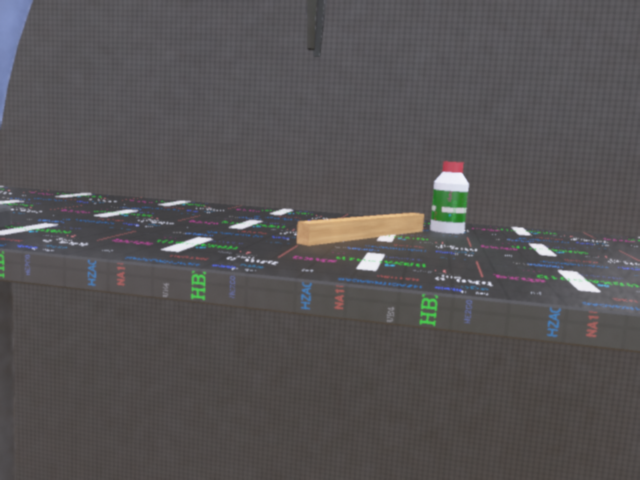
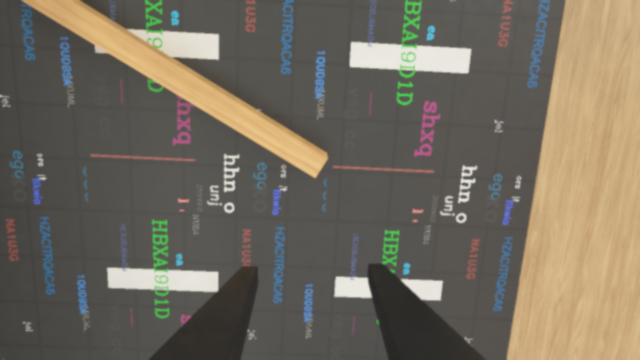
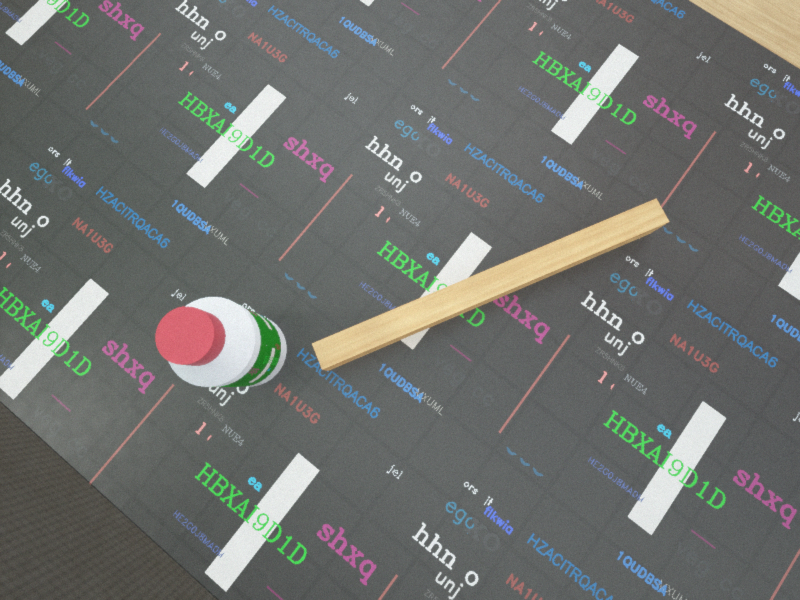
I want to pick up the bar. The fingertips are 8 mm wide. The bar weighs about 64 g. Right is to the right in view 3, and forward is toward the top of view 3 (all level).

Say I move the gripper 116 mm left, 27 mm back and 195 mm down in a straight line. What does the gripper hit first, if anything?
The bar
